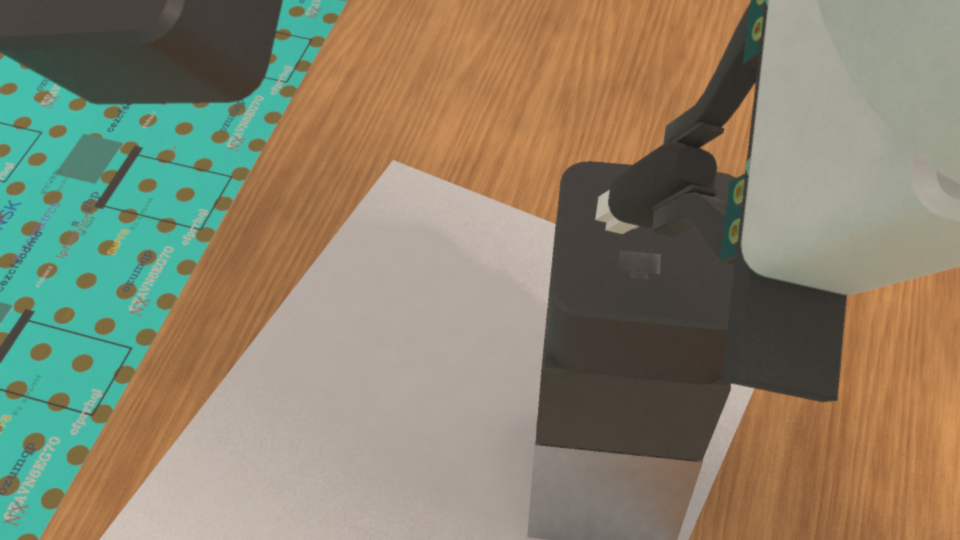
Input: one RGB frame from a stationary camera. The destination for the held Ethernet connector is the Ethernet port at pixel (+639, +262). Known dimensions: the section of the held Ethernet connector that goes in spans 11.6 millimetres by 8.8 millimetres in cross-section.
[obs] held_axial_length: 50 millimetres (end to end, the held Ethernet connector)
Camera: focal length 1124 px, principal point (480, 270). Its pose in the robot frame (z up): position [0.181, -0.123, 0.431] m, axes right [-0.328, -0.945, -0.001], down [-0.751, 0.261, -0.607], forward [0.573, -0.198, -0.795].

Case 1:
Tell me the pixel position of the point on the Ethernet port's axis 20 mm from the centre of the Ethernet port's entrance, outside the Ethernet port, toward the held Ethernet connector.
(647, 223)
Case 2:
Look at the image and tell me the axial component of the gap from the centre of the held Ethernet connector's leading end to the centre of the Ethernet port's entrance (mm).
21.9
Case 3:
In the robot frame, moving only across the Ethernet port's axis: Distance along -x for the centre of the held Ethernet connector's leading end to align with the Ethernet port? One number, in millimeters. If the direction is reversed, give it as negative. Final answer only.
4.8
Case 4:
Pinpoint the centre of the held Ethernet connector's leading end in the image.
(616, 213)
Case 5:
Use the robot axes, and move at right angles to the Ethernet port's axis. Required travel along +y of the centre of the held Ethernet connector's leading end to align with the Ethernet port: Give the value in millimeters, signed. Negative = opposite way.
-7.5
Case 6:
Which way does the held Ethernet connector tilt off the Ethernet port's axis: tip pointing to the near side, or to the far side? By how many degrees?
18° to the far side
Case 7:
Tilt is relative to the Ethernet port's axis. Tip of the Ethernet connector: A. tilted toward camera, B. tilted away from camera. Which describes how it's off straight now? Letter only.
B
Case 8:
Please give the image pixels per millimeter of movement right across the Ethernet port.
3.5
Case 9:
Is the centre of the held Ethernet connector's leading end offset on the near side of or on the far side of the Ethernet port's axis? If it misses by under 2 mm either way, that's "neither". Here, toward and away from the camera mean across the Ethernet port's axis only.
neither
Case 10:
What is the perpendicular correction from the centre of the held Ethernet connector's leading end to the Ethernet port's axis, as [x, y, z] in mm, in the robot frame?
[-4.8, -7.5, -0.1]
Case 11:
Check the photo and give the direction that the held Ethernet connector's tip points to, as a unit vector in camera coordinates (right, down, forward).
[-0.26, 0.17, 0.95]
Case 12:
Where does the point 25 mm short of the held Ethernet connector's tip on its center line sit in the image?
(652, 191)
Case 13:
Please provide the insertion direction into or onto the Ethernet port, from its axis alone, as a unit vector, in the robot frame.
[0.08, -0.04, -1.00]
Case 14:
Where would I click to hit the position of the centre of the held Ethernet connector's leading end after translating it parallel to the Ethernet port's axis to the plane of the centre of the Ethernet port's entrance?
(609, 256)
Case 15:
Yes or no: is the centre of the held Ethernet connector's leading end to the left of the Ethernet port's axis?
yes
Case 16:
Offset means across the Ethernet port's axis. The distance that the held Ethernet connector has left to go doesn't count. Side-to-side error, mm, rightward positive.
-8.9 mm
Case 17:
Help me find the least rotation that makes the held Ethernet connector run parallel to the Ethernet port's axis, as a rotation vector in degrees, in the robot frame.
[-8, 25, -2]
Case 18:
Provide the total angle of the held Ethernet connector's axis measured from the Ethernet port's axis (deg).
27
